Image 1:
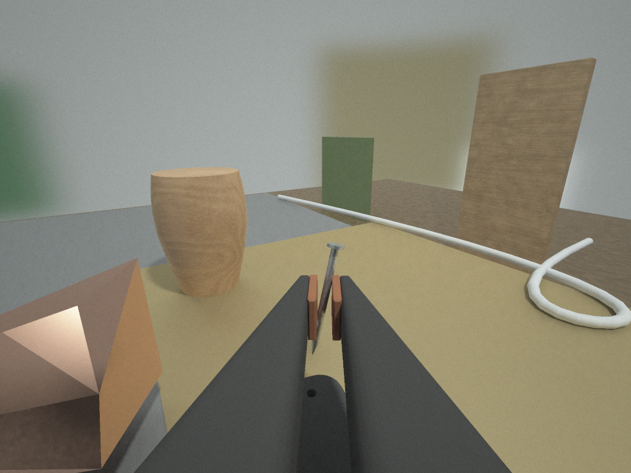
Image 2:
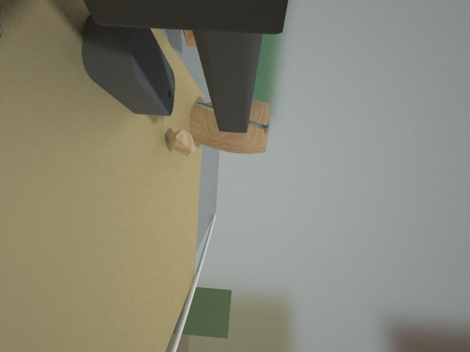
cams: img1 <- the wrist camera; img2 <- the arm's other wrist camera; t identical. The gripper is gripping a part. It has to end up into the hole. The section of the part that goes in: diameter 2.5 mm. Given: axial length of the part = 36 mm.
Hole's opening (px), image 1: (311, 392)
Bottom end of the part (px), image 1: (312, 354)
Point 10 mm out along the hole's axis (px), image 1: (311, 367)
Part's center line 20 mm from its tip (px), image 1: (325, 294)
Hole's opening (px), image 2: (169, 94)
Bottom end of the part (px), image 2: (196, 102)
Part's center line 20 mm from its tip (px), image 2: (236, 117)
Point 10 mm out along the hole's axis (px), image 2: (191, 95)
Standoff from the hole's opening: 12.0 mm
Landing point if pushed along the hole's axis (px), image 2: (171, 100)
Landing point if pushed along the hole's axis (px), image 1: (312, 383)
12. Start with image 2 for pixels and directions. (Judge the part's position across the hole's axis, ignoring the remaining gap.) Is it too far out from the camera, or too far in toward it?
Too far out from the camera, 2.4 mm.
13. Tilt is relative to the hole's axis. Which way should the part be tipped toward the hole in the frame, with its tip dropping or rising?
dropping
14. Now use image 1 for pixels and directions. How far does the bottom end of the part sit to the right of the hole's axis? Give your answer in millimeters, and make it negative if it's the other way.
+0.4
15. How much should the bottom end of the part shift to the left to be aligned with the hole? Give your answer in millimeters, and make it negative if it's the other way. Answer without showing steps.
+0.4
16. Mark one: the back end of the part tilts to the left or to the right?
right
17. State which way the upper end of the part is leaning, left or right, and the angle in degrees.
Right, 12 degrees
